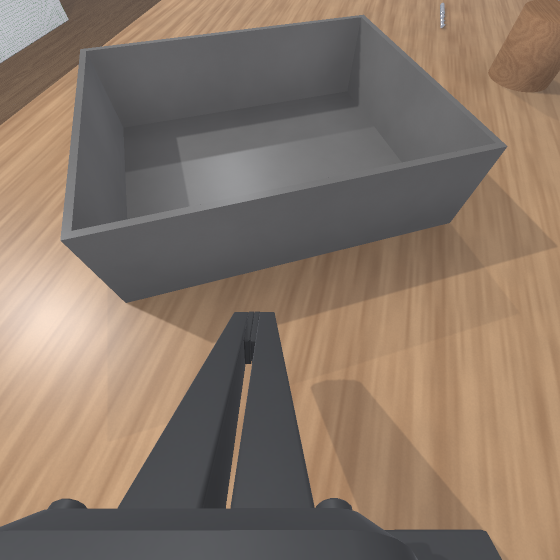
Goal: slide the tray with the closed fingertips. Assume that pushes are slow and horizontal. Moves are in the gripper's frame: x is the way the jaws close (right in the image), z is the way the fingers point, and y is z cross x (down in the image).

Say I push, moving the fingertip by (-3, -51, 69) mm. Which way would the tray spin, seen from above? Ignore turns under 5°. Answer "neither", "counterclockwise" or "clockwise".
neither

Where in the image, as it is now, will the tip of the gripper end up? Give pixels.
(255, 179)

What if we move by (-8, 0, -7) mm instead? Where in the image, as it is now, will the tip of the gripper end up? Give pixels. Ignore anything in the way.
(233, 332)

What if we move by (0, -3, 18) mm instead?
(257, 296)
